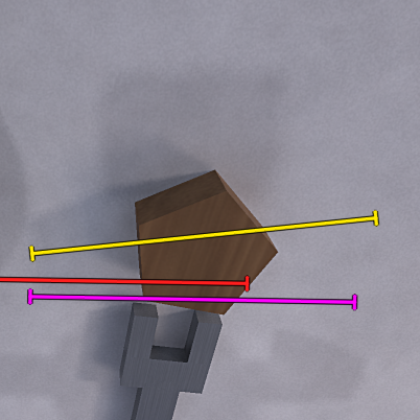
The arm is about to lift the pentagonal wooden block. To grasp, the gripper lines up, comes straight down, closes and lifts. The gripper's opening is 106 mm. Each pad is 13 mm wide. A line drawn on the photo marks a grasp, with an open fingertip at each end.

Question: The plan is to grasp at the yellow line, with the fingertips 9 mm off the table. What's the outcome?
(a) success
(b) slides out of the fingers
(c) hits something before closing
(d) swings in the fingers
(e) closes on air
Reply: a
